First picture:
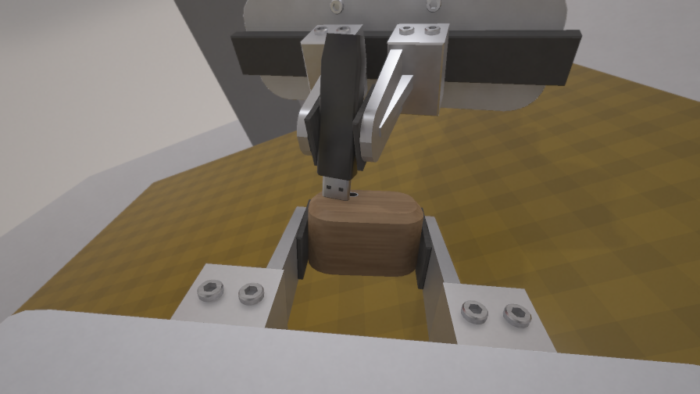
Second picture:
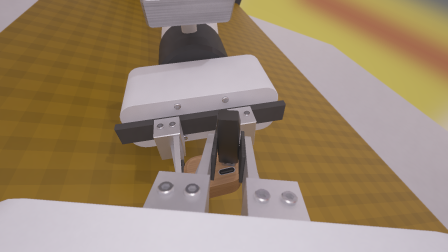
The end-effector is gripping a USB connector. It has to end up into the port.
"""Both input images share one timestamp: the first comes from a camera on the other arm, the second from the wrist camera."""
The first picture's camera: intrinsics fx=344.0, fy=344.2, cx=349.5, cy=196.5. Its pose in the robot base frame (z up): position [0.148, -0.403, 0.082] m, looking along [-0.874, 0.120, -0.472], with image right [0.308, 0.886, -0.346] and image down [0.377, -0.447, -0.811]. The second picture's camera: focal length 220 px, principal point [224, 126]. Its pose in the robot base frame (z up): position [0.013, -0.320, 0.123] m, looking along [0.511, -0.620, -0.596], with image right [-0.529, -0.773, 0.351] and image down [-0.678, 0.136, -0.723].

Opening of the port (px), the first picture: [342, 194]
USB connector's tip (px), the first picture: [335, 197]
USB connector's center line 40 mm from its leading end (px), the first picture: [344, 47]
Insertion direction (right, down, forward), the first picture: [-0.05, 0.92, 0.38]
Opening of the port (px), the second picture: [226, 170]
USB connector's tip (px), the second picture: [228, 164]
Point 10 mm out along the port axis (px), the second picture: [227, 162]
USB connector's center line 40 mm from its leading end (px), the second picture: [228, 119]
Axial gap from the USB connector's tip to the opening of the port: 0 mm
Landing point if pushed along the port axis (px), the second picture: [228, 164]
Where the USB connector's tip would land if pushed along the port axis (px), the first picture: [335, 198]
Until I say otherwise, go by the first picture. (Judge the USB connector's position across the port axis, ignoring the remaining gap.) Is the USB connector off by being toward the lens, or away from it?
Toward the lens, 4 mm.
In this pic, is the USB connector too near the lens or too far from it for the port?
Too near
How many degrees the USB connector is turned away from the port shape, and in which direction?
19° clockwise
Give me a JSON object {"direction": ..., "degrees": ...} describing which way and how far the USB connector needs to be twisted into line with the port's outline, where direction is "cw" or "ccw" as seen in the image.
{"direction": "ccw", "degrees": 19}
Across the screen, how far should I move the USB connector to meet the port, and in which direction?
2 mm to the right
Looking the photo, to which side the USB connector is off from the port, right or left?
Left
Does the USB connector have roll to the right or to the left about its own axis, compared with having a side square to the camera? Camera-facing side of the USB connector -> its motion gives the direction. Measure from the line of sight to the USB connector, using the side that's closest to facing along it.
Left
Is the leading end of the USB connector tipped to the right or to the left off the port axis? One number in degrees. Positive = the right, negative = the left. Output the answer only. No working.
-1
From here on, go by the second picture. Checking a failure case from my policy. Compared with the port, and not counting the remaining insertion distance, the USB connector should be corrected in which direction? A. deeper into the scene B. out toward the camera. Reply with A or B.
B
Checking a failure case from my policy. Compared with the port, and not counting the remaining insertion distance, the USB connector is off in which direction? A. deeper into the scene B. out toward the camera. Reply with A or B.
A
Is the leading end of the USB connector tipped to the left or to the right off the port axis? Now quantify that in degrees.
Right, 1°
